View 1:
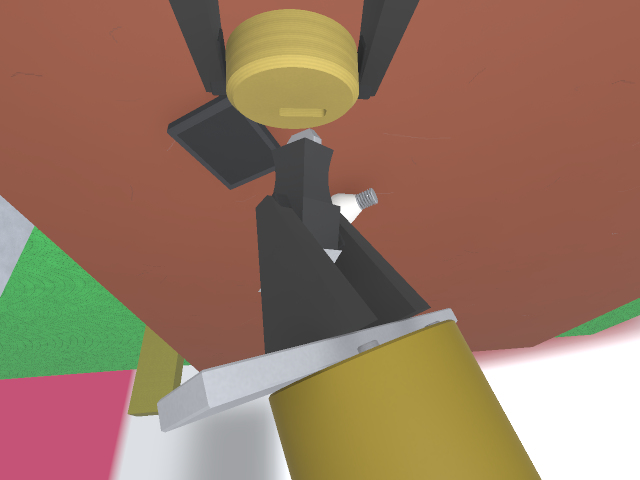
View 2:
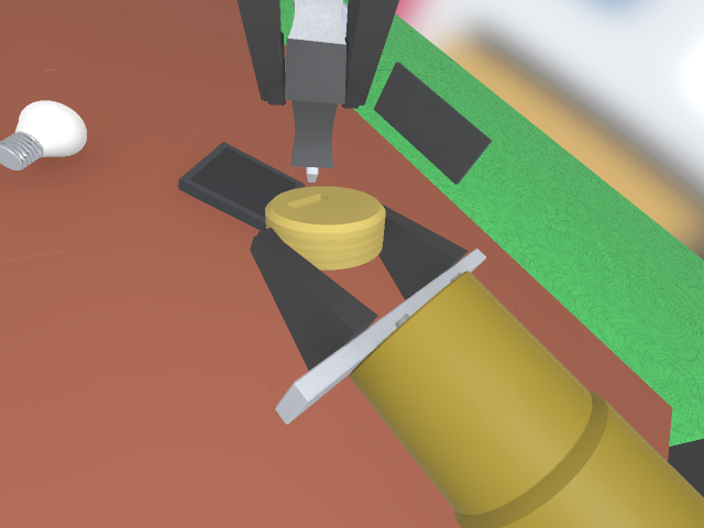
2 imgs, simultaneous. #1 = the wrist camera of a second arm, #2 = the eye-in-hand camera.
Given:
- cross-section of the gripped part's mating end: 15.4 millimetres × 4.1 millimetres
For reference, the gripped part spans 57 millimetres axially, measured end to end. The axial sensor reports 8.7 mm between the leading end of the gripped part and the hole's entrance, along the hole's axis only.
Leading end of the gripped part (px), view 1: (302, 133)
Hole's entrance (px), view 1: (302, 112)
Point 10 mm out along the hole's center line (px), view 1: (303, 138)
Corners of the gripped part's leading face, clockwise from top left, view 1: (291, 135), (309, 128), (314, 130), (296, 137)
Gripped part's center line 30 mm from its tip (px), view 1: (300, 214)
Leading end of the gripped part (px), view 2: (311, 179)
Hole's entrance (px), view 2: (307, 200)
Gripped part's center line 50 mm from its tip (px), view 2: (316, 15)
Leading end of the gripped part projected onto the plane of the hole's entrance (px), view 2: (311, 201)
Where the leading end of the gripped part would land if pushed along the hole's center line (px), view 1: (301, 110)

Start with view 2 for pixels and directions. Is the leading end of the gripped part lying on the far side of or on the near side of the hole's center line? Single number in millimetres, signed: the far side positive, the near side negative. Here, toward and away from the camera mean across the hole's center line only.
-1.1

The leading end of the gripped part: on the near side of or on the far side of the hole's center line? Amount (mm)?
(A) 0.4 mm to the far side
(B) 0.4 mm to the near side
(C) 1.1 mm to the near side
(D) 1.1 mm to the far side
C

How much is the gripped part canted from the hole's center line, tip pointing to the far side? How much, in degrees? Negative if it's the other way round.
-2

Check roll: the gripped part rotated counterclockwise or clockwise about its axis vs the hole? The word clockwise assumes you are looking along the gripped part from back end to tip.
Counterclockwise

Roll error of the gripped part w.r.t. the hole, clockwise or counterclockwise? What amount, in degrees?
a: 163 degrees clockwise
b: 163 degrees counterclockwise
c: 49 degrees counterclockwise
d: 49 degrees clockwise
c

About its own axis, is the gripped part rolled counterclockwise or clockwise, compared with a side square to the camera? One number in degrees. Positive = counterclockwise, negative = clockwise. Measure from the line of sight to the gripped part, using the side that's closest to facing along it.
3

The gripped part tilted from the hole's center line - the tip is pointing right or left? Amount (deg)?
Left, 3 degrees

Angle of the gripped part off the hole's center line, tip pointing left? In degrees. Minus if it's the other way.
3
